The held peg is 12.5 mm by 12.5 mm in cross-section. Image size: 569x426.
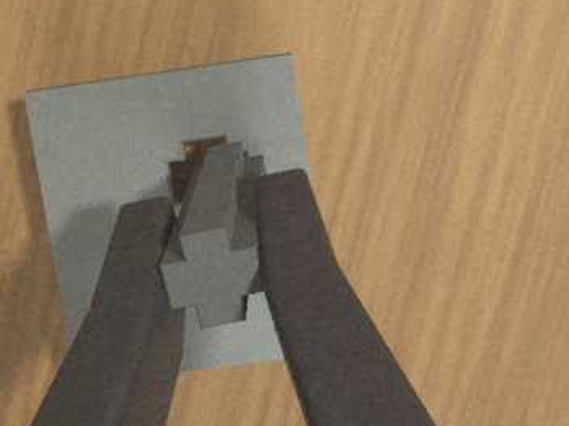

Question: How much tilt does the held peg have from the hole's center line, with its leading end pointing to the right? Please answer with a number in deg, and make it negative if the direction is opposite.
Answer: 0
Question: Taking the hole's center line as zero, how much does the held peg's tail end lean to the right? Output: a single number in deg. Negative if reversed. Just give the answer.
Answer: 0
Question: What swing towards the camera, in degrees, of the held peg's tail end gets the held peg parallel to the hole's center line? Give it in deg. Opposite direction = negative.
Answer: 0
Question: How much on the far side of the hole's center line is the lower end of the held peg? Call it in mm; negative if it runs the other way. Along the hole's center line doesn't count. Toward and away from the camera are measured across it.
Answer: -1.4
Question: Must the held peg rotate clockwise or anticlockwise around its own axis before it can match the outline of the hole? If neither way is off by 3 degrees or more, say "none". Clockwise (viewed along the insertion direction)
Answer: clockwise
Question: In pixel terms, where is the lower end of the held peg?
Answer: [232, 176]
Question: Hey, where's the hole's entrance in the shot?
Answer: [209, 178]
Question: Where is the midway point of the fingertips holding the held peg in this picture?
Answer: [220, 219]
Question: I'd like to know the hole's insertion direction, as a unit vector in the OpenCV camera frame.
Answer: [0.05, -0.10, 0.99]
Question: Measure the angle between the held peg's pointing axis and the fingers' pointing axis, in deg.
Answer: 19
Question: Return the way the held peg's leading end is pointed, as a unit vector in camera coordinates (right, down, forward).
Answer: [0.06, -0.09, 0.99]
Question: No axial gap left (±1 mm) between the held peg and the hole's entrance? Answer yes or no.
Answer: yes
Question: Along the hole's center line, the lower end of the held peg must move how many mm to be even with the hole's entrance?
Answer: 0.2 mm
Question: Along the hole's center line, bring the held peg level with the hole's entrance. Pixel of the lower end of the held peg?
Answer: [232, 176]
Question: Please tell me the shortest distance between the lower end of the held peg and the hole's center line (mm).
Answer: 4.3
